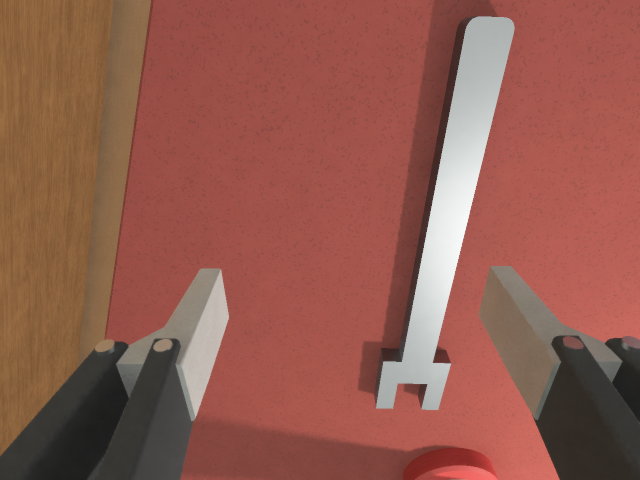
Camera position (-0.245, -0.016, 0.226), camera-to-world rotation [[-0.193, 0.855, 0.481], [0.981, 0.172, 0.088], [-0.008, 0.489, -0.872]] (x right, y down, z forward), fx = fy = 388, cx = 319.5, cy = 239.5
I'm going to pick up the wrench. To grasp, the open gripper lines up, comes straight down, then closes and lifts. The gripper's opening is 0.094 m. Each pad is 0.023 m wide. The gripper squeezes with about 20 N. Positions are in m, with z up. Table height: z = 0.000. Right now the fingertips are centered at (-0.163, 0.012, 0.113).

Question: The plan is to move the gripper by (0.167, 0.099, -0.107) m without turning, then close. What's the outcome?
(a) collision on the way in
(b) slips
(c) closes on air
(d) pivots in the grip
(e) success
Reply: d

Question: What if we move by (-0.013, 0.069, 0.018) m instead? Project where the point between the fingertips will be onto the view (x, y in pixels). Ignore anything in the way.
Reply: (576, 330)

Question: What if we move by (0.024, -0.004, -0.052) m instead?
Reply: (329, 266)
